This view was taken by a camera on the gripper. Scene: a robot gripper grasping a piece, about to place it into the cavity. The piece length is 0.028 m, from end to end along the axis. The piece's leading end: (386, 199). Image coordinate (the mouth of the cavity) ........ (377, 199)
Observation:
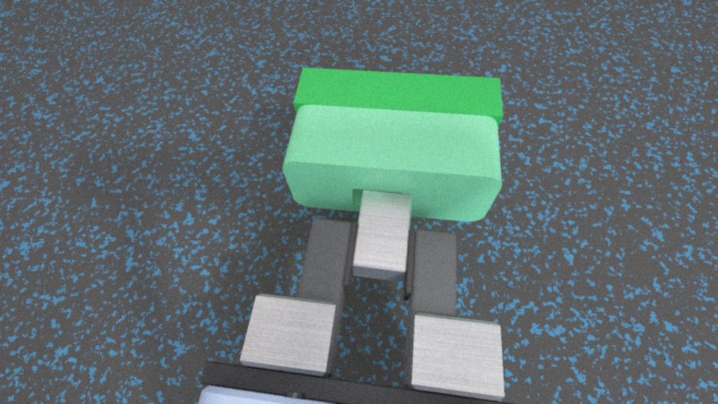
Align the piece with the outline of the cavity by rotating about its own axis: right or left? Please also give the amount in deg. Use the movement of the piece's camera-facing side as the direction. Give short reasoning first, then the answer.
Across its tip, its midline runs from (364, 196) to (409, 201)
Matched to the cavity, that would run from (364, 197) to (409, 201)
So it's rolled about 1° right
So: 1 degree left

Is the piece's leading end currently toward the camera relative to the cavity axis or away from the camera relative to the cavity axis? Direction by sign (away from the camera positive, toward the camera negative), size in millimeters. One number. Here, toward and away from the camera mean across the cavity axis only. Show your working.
Tip at (386, 199), cavity at (377, 199)
Gap along the axis ≈ 1.2 mm
Pushed straight in, it lands at (387, 196)
Its miss has a component of 3.7 px toward the camera
Scale that way ≈ 1.35 px/mm
Offset = 3.7 / 1.35 = 2.7 mm
So: -2.7

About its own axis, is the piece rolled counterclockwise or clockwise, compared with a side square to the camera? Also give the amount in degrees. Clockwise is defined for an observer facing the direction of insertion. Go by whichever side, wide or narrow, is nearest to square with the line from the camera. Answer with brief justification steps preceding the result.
Across its tip, its midline runs from (364, 196) to (409, 201)
Square to the camera, that would run from (364, 196) to (409, 201)
So it's rolled about 0°
So: 0 degrees

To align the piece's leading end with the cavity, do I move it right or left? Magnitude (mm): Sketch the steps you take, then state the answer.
Tip at (386, 199), cavity at (377, 199)
Gap along the axis ≈ 1.2 mm
Pushed straight in, it lands at (387, 196)
Its miss has a component of 9.5 px right
Scale that way ≈ 2.74 px/mm
Offset = 9.5 / 2.74 = 3.5 mm
So: 3.5 mm left

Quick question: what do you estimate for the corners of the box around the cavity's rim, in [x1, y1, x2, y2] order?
[351, 188, 403, 209]

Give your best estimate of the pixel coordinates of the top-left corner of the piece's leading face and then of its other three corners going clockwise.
(364, 189), (411, 194), (407, 208), (364, 203)

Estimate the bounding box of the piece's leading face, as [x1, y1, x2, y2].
[364, 189, 411, 208]

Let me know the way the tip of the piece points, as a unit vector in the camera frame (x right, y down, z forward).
[0.14, -0.87, 0.47]
